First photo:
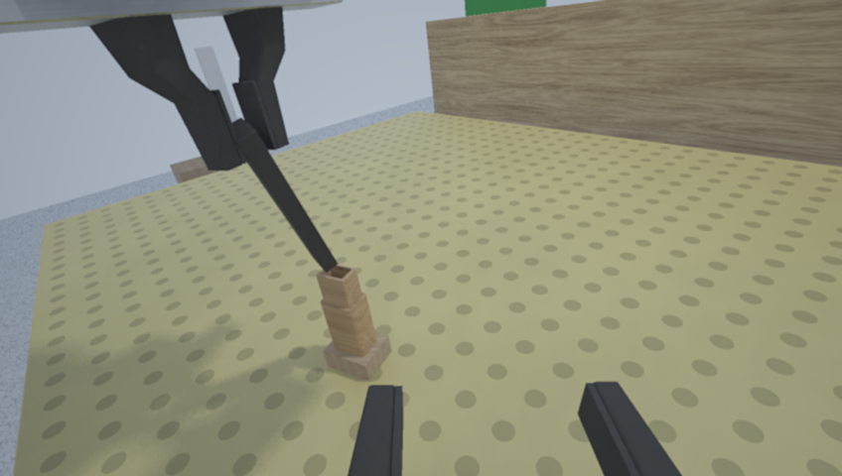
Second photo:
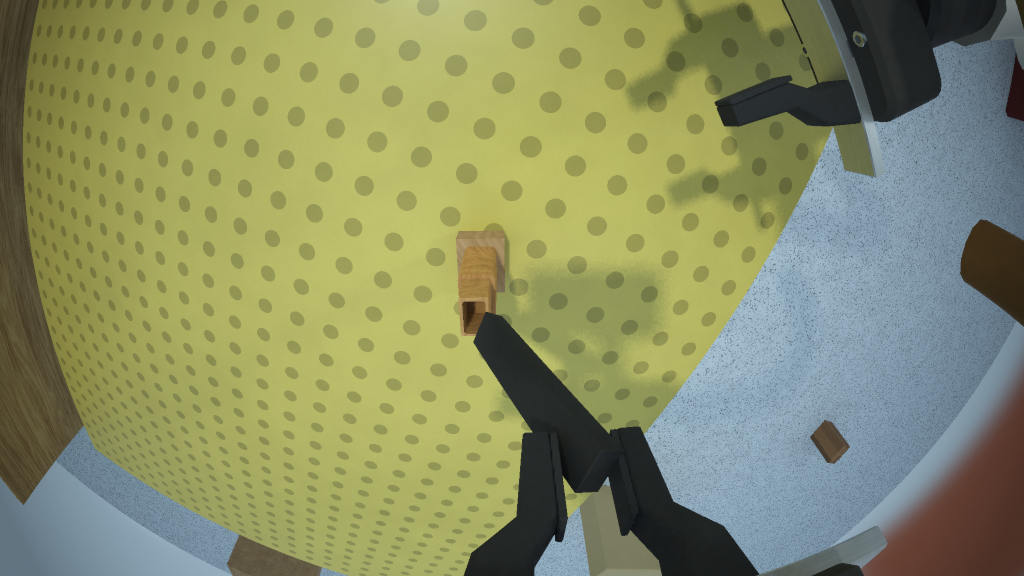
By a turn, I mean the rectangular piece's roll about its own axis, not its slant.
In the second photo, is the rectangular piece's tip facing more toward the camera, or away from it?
away
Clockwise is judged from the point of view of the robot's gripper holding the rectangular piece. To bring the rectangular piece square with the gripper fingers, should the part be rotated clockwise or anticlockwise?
anticlockwise
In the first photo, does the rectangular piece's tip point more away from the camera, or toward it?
away
